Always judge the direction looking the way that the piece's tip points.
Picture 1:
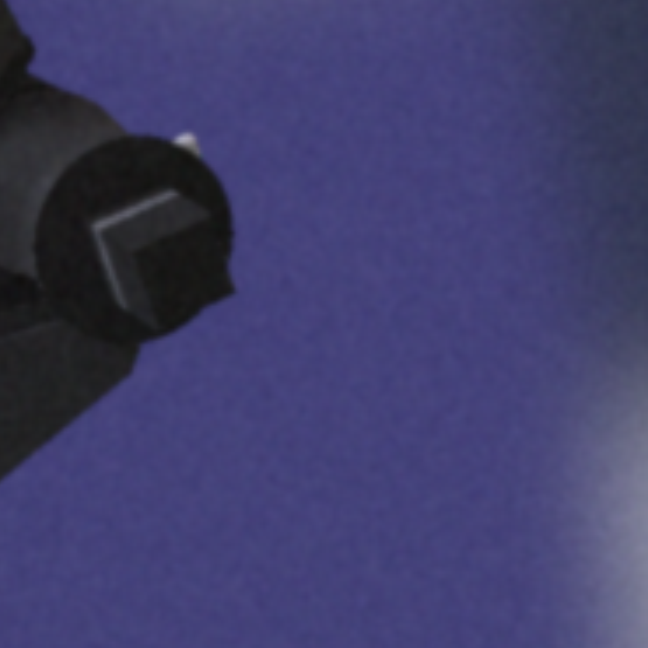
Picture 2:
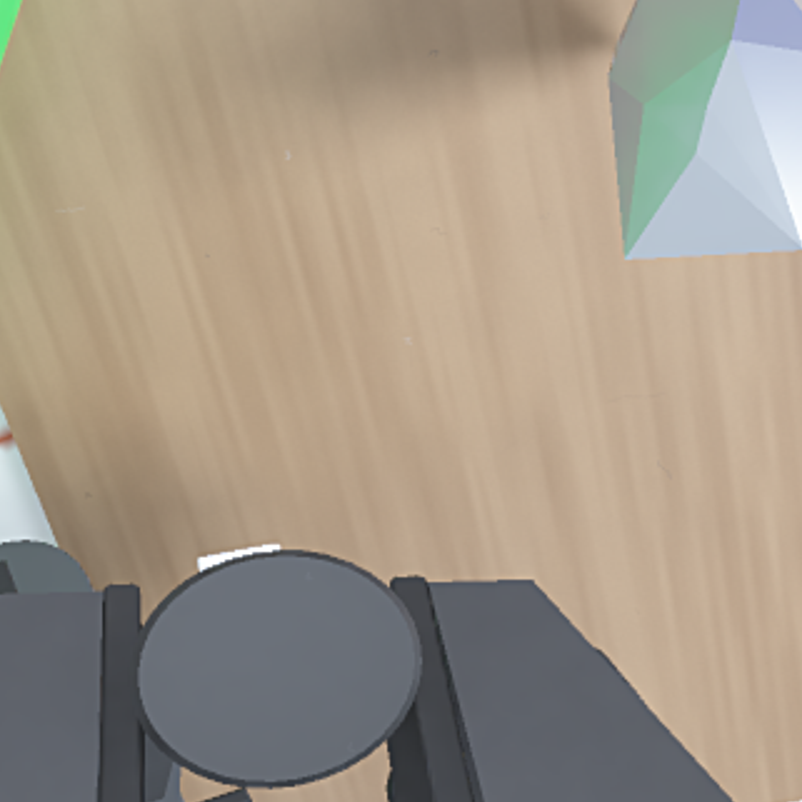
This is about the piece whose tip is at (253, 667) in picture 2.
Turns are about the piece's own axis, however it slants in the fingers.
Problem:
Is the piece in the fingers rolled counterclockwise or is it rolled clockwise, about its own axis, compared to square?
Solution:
counterclockwise
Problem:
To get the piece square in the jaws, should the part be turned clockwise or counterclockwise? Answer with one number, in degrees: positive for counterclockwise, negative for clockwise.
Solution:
-8
